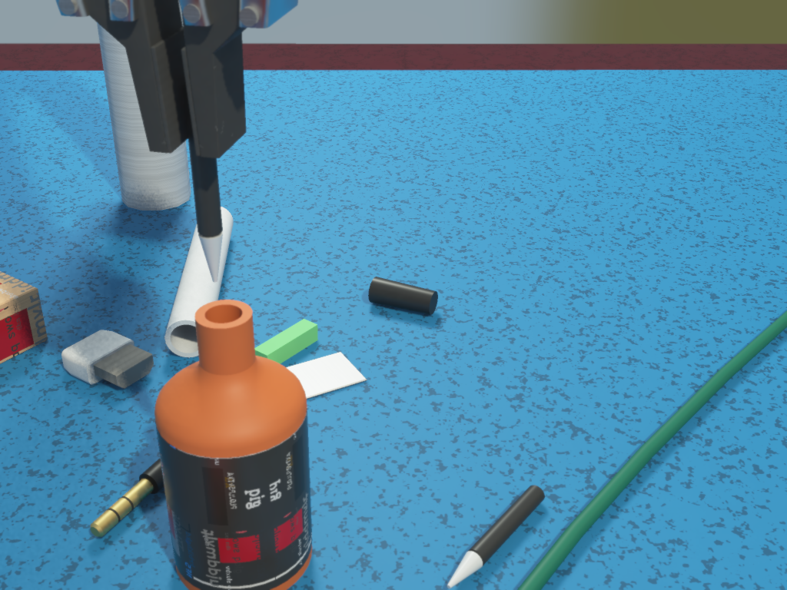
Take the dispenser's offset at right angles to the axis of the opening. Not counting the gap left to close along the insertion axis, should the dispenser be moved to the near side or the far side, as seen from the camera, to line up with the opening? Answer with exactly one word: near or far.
near
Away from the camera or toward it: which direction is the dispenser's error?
Away from the camera.
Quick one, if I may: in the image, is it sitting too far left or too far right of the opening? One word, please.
left
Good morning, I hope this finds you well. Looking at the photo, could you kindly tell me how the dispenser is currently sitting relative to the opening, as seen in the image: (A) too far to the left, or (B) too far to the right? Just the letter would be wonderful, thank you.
A
